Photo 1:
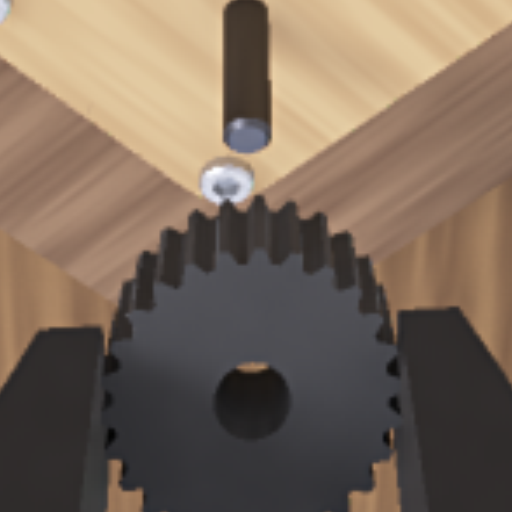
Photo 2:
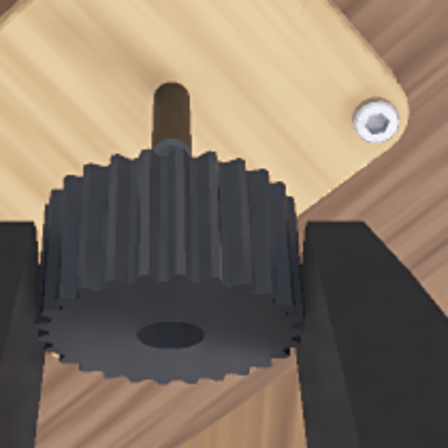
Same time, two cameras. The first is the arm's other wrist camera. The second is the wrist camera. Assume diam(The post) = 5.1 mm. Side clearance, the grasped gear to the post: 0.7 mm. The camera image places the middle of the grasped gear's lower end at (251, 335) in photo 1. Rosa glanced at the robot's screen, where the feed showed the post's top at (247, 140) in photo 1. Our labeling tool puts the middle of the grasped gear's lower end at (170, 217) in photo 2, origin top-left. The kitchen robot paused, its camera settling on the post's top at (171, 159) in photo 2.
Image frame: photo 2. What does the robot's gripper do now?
Swing the grasped gear's tail end 30 degrees to the near side, pivoting on its leading end. Move the grasped gear 3.6 mm to the far side. Then slide it straight on.

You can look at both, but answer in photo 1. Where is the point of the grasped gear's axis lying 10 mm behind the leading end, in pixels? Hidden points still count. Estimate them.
(252, 385)

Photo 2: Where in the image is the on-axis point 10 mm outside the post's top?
(171, 199)

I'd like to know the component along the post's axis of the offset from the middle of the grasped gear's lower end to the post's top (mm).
20.2 mm

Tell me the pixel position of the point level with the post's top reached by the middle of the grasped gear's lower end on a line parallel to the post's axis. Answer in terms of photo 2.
(170, 132)

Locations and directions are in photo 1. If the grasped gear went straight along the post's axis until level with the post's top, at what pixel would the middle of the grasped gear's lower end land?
(249, 165)
